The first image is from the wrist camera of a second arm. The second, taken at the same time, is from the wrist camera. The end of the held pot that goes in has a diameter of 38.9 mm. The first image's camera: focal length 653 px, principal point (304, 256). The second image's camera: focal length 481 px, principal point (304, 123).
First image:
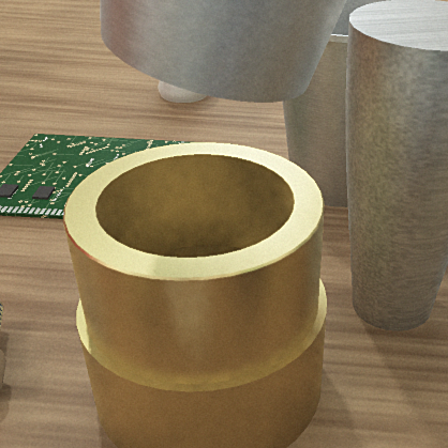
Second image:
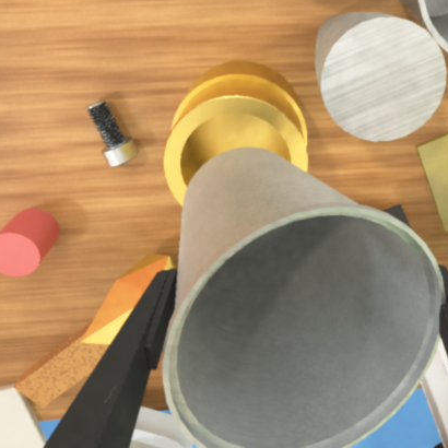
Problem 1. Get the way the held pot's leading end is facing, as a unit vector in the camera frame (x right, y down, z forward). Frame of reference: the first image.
[-0.28, 0.79, 0.55]
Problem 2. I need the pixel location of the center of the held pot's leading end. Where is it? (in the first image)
(208, 54)
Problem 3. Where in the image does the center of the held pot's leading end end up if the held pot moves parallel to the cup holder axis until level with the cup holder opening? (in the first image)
(216, 200)
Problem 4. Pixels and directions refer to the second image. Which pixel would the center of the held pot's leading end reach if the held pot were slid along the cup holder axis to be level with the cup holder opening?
(247, 165)
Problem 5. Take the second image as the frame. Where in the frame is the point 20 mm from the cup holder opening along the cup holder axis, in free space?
(233, 188)
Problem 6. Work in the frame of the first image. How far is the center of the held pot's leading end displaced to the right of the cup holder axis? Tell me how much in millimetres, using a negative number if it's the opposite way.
4.3
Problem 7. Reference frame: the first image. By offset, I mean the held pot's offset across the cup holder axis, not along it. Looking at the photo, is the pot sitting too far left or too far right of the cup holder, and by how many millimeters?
Too far right, 4.3 mm
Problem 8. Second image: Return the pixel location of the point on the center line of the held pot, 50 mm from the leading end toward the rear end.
(290, 293)
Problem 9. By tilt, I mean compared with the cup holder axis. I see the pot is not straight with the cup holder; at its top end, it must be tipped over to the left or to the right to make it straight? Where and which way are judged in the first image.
It must be tipped to the left.
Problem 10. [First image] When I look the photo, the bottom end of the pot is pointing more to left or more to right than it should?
left
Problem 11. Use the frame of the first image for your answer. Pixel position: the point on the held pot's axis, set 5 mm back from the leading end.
(214, 28)
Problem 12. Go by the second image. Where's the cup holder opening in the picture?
(236, 165)
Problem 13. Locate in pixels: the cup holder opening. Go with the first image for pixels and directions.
(196, 199)
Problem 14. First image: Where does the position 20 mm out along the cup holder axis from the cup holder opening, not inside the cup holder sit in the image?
(190, 113)
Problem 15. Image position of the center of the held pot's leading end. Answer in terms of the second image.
(244, 204)
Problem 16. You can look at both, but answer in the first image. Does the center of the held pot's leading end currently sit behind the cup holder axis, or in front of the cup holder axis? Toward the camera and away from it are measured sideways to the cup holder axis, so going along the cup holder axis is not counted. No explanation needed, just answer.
In front
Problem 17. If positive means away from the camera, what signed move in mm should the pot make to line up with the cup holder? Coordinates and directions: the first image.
+1.0 mm
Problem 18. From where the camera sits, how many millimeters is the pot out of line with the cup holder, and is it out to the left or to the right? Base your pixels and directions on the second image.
4.3 mm, to the right
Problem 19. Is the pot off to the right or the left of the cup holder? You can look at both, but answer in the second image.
It's off to the right.
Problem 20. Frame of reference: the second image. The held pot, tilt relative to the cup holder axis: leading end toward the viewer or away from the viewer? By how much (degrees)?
Away, 5°
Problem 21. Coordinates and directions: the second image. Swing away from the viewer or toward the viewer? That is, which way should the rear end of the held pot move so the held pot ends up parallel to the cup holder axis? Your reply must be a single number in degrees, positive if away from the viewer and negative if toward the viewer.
5
